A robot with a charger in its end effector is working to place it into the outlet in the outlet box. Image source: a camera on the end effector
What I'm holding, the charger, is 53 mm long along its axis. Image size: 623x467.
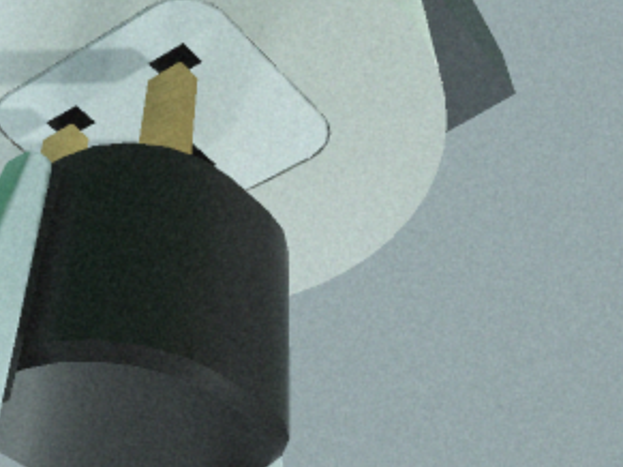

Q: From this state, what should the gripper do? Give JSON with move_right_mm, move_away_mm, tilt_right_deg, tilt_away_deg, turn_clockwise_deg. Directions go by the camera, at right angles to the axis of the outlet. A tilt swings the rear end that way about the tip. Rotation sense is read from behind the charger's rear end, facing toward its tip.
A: {"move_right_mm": 0.1, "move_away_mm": -0.1, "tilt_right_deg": 0, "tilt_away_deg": 0, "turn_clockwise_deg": 0}
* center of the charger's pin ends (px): (157, 144)
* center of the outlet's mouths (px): (160, 129)
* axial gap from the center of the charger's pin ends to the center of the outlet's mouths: 3.3 mm
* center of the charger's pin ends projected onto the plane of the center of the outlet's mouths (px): (159, 130)
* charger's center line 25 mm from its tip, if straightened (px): (141, 266)
